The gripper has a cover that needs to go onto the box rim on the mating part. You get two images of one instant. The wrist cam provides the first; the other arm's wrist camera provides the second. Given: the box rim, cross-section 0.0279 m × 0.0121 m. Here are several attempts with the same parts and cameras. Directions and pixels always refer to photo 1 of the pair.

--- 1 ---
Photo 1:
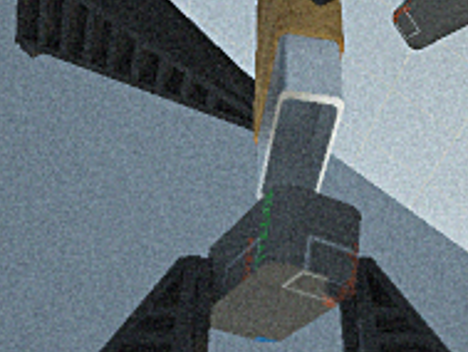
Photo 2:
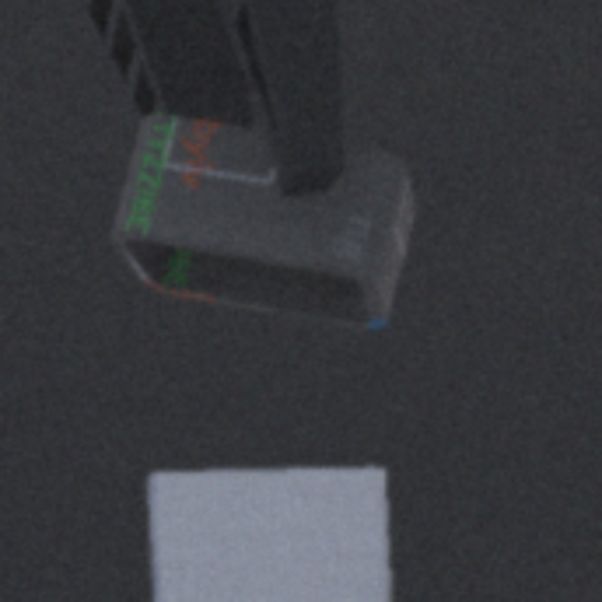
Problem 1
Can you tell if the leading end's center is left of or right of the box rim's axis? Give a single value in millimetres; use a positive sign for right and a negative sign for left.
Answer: -3
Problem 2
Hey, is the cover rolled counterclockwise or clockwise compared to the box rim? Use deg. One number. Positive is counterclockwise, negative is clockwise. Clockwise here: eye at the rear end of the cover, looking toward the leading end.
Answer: -17
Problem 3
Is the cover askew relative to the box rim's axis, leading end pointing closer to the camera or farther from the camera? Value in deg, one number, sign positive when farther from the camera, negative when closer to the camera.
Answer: -16
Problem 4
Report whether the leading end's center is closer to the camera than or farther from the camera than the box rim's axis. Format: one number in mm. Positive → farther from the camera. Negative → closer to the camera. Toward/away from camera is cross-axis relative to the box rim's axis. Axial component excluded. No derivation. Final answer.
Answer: -2

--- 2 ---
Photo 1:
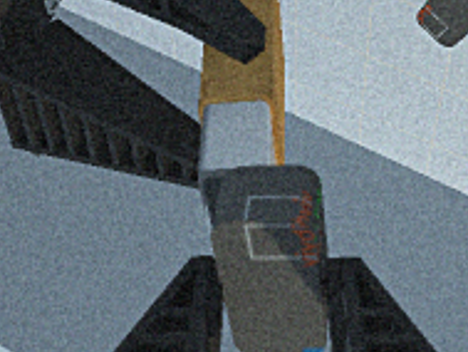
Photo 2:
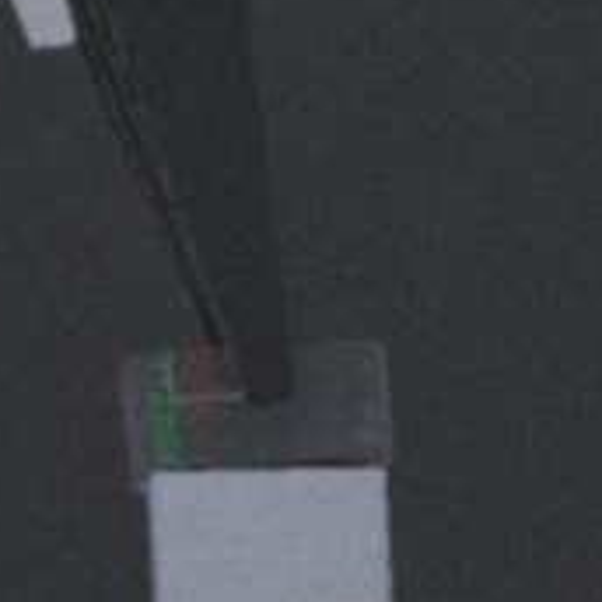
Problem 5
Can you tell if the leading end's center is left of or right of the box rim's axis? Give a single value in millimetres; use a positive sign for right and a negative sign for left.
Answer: 7
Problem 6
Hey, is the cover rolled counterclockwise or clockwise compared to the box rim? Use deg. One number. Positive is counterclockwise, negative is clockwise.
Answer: 2
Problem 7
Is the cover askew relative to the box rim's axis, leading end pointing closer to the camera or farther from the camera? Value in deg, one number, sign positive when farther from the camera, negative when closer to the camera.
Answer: 3
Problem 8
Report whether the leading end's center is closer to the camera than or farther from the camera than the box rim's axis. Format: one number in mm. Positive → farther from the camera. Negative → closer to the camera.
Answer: -1

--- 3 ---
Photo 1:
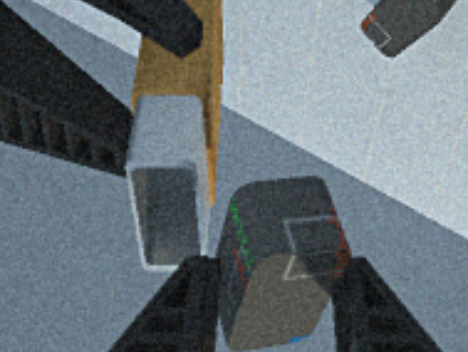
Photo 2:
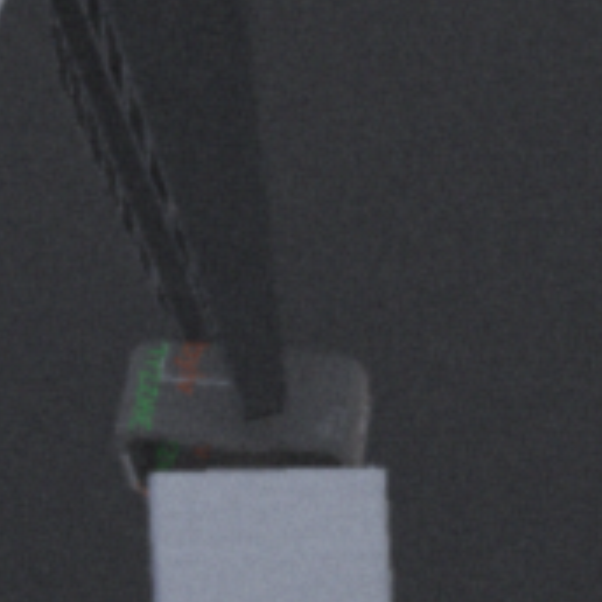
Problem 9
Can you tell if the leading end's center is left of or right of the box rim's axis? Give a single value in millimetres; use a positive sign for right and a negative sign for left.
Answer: 17
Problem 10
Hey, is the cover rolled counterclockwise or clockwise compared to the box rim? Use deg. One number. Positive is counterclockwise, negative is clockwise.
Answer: -10
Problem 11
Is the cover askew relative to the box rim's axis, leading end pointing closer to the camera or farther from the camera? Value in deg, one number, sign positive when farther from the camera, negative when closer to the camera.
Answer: -11
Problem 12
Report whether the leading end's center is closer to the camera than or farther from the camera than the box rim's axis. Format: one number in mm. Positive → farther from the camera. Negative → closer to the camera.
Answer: -4

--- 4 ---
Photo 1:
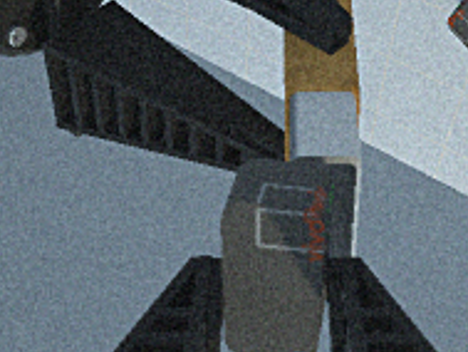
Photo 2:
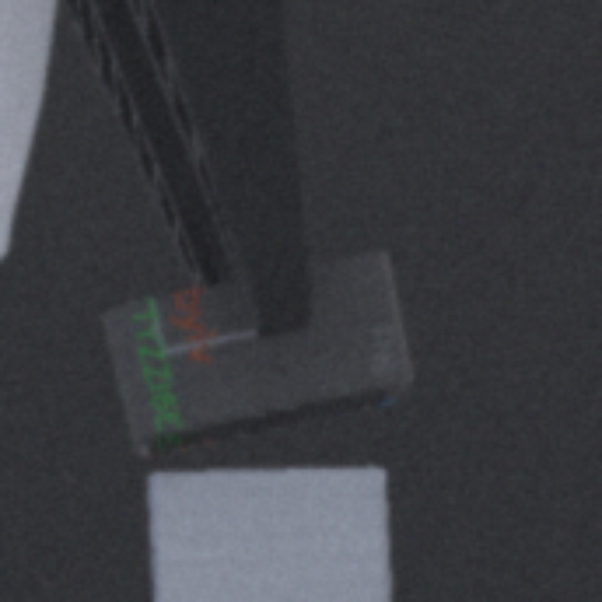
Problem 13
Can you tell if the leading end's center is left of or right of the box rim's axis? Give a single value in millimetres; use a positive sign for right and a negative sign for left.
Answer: -7
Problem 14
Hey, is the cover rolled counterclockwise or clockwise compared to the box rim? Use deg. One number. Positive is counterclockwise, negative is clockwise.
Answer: -1
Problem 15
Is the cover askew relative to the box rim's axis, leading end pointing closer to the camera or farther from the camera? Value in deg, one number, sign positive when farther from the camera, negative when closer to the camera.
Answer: 11
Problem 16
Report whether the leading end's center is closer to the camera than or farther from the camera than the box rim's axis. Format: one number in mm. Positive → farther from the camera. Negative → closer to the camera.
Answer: 0
